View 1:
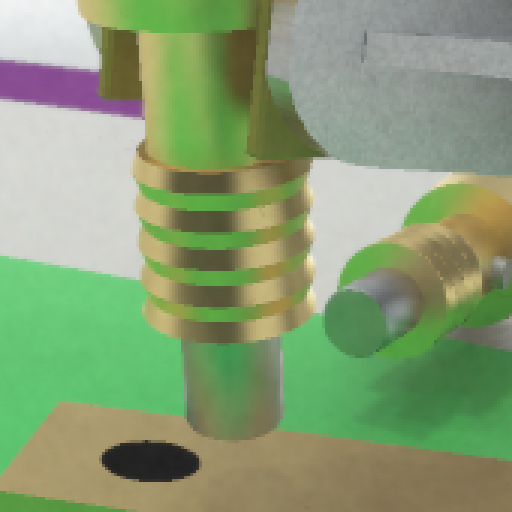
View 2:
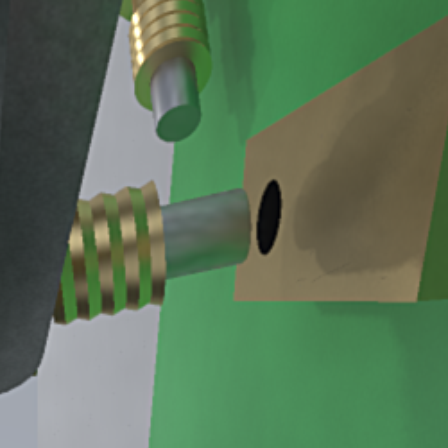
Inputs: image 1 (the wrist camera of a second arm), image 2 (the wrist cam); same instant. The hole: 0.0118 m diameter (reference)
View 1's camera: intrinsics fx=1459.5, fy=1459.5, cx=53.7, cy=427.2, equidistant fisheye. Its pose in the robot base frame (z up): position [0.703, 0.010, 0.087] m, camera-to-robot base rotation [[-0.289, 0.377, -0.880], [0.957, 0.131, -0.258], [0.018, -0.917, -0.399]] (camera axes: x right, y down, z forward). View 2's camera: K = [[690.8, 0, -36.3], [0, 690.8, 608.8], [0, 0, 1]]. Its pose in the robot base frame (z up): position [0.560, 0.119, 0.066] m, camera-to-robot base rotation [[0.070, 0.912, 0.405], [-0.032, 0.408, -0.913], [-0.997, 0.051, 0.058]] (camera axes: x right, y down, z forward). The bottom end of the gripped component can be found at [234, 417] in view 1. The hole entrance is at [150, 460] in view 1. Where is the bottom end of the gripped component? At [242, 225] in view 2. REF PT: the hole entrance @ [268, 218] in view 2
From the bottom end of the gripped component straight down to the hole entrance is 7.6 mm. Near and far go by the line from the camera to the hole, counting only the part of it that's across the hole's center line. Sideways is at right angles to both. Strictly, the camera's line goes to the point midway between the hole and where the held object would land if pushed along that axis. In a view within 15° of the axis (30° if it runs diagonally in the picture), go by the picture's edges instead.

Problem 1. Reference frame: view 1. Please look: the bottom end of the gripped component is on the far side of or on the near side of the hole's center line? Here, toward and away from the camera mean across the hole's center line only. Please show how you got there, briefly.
View 1: tip at [234, 417], hole at [150, 460]
View 2: tip at [242, 225], hole at [268, 218]
Let g be the gap along the axis, d the offset away from view 1's camera, and s the offset to the right in view 1
s ≈ 9.5 mm
In view 1 it looks 5.4 mm out along the axis: 0.91 g + 0.42 d - 0.01 s = 5.4
In view 2 it looks 0.8 mm across the axis (down is positive): -0.97 d - 0.25 s = 0.8
Solving: g = 7.5 mm, d = -3.3 mm
=> near side
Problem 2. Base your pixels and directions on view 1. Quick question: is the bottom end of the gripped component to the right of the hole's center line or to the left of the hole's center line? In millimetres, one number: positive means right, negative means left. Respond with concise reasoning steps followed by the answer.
Tip at [234, 417], hole at [150, 460]
Gap along the axis ≈ 7.6 mm
Pushed straight in, it lands at [230, 477]
Its miss has a component of 80.6 px right
Scale that way ≈ 8.51 px/mm
Offset = 80.6 / 8.51 = 9.5 mm
=> 9.5
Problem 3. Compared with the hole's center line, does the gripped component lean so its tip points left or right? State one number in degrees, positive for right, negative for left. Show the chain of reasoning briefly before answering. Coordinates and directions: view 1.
Tip at [234, 417]
30 mm back along its center line: [221, 168]
If it were straight, that would be at [251, 160]
The difference has a component of 29.7 px left
At about 9.39 px/mm, that's 29.7 / 9.39 = 3.2 mm
Its rear end leans asin(3.2 / 30) = 6° that way, so its tip points right
=> 6
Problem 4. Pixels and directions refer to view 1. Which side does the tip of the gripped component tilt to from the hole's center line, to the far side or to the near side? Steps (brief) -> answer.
If it were straight, the gripped component would be seen about 67° from end-on
It's seen about 61° from end-on
Its rear end leans 67 - 61 = 6° to the near side, so its tip points to the far side
=> far side
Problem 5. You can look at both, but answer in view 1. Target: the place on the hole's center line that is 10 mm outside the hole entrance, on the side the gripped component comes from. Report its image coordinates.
[154, 382]
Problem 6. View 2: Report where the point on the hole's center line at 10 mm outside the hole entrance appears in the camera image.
[211, 223]
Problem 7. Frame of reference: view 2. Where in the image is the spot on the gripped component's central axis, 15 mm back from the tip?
[150, 246]
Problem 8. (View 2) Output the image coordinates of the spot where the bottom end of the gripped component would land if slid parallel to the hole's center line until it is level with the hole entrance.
[289, 222]
